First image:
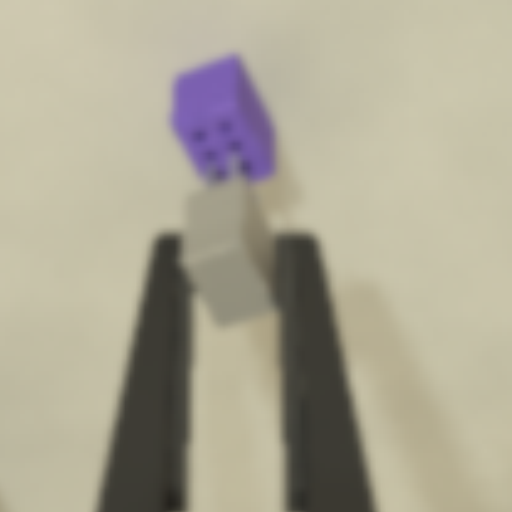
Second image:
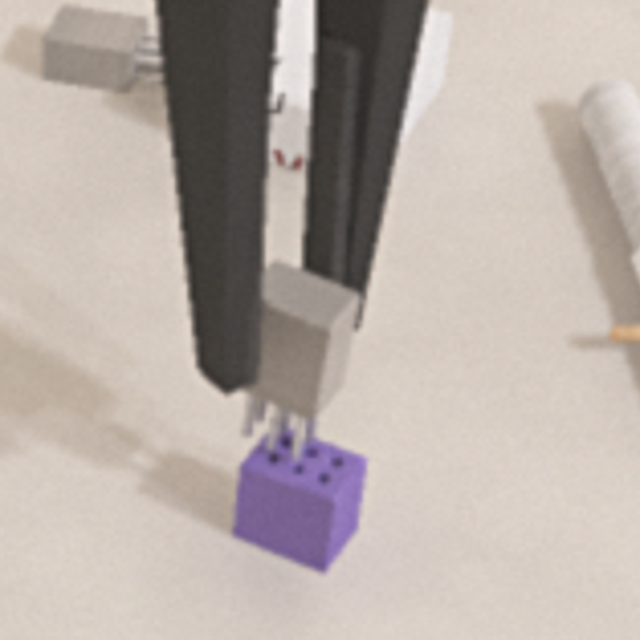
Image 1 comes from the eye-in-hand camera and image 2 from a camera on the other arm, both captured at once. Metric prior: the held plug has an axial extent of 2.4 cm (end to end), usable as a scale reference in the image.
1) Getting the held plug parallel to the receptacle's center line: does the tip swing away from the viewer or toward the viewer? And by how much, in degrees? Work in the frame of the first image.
3° toward
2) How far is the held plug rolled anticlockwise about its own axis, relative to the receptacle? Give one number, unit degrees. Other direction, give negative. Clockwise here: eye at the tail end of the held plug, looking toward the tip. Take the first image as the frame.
-1
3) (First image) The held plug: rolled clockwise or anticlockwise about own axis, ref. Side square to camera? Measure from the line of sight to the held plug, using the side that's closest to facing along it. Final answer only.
Anticlockwise
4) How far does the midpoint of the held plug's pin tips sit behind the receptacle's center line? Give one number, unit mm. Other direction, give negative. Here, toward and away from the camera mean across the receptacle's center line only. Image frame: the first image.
3.8
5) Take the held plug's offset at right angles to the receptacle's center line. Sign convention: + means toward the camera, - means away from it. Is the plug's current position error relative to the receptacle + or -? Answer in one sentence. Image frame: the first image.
The error is -.
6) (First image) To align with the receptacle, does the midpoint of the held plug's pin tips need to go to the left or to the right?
Left
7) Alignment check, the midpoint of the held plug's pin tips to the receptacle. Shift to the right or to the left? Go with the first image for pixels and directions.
Left
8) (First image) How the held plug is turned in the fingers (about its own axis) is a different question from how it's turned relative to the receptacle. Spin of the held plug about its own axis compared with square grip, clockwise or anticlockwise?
Anticlockwise
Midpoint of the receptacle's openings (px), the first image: (223, 152)
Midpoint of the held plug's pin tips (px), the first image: (233, 182)
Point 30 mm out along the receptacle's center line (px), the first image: (219, 297)
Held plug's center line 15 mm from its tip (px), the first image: (231, 245)
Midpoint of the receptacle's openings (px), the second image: (304, 459)
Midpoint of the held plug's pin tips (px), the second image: (277, 437)
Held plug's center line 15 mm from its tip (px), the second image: (292, 349)
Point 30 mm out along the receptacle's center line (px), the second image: (327, 268)
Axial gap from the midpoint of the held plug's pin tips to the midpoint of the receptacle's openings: 1.5 mm
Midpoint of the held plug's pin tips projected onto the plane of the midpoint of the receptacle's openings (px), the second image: (276, 446)
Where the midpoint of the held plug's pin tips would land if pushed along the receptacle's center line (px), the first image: (233, 175)
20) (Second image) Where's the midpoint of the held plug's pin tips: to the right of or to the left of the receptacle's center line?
Left
